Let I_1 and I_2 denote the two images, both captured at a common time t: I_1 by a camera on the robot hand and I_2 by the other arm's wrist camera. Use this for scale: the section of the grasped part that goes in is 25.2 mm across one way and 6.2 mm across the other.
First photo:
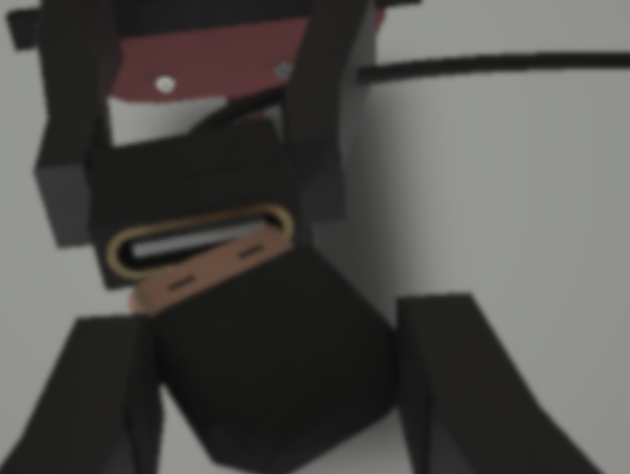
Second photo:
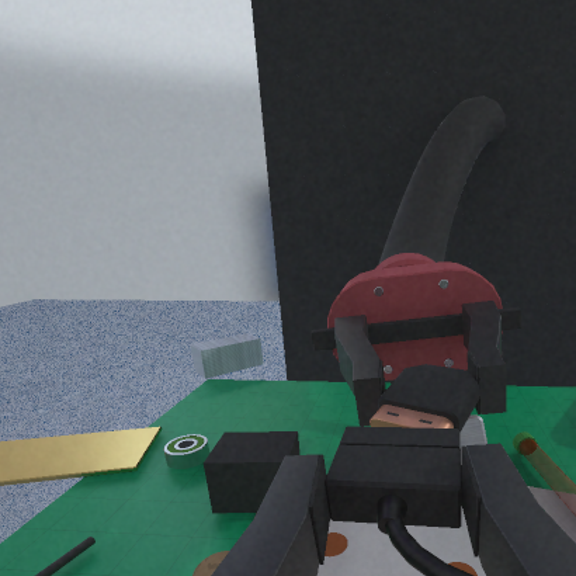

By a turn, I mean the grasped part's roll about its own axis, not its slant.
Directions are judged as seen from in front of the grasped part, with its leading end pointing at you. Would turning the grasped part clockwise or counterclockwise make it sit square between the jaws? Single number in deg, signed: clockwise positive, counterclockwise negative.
+3.5
